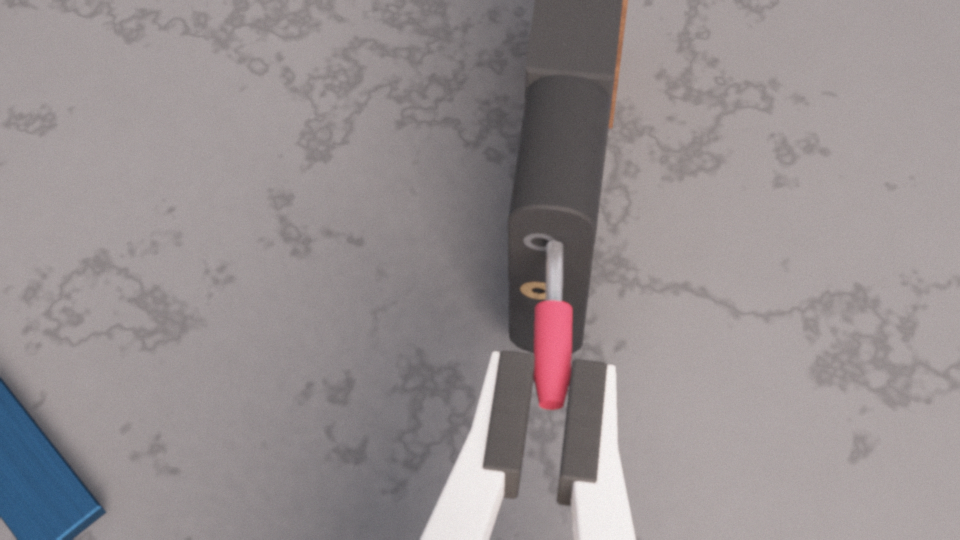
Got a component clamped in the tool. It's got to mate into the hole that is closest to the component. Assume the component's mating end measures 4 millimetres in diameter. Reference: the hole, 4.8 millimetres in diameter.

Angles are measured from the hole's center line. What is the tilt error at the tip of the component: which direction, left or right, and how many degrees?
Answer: Left, 5°
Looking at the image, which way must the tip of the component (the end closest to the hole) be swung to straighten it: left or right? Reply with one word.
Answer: right
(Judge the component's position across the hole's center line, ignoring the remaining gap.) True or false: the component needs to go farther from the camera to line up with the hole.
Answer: True
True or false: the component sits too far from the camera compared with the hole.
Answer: False
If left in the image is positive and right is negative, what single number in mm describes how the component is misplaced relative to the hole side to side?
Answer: -3.6 mm
